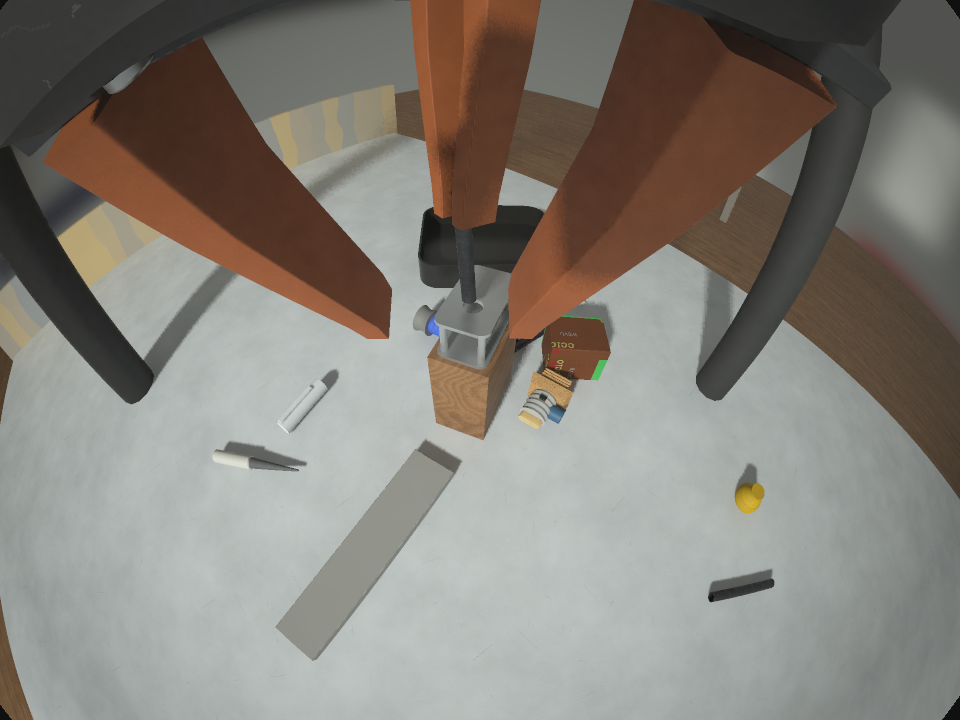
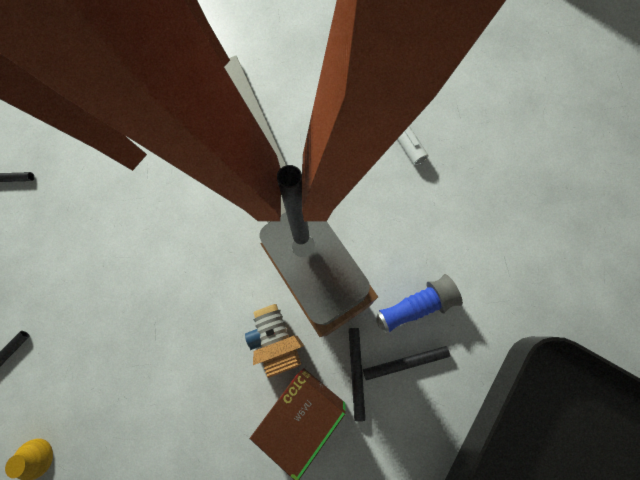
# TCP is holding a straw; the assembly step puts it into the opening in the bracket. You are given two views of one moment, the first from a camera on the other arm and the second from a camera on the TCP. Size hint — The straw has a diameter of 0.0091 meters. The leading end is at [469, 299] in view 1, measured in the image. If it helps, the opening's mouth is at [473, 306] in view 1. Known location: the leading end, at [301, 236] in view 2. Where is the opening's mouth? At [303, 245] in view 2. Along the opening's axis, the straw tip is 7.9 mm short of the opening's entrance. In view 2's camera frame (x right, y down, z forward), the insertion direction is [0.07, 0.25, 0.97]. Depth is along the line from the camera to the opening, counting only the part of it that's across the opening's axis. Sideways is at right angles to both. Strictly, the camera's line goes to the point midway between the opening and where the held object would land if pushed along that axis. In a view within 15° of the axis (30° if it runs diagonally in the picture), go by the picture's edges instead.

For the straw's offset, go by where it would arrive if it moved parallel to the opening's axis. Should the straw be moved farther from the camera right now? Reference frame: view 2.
No

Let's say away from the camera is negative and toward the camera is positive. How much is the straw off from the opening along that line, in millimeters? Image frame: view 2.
-3 mm

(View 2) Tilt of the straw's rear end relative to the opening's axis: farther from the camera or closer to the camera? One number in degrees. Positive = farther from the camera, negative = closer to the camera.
+0.6

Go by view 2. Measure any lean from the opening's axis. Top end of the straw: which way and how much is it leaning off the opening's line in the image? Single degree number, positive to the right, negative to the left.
4.3°

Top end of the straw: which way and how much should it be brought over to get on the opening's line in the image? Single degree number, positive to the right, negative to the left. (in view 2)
-4.3°
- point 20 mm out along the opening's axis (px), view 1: [473, 282]
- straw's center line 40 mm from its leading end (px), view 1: [464, 244]
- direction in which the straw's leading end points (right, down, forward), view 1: [0.05, 0.65, 0.76]
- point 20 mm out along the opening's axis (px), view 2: [298, 236]
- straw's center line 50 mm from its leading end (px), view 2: [294, 200]
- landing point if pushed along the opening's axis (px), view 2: [302, 240]
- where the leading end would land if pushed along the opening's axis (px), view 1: [469, 308]
